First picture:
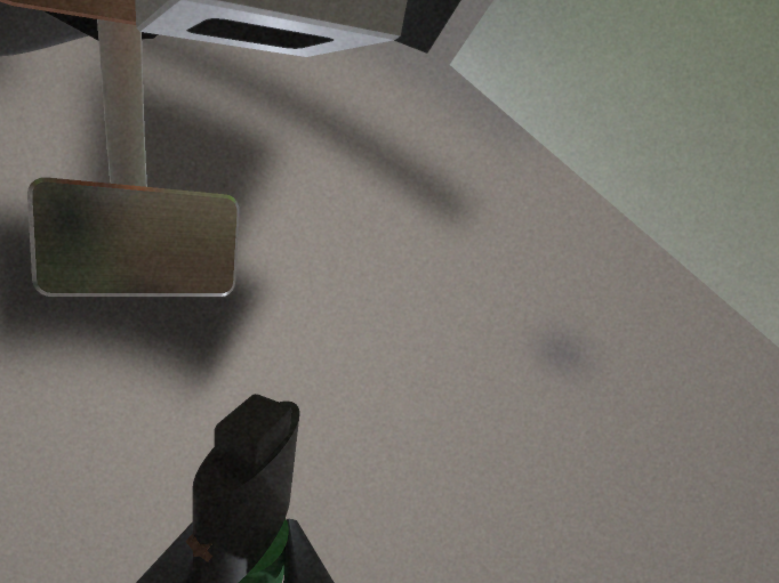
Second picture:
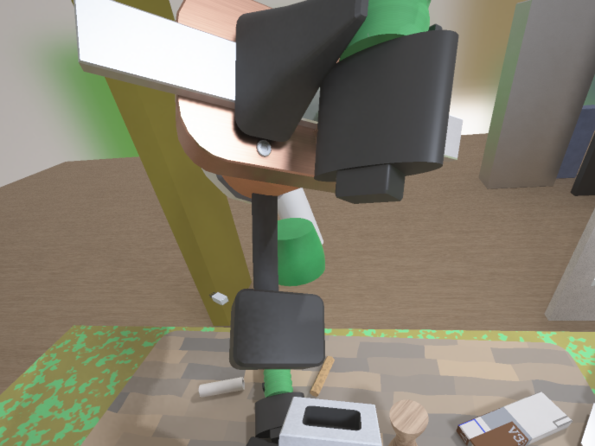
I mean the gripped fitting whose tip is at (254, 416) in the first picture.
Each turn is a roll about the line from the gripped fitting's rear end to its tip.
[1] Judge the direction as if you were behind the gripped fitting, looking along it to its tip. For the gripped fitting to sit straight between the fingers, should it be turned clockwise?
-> Yes
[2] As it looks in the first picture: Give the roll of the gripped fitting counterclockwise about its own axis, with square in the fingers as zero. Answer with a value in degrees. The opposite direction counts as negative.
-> -27
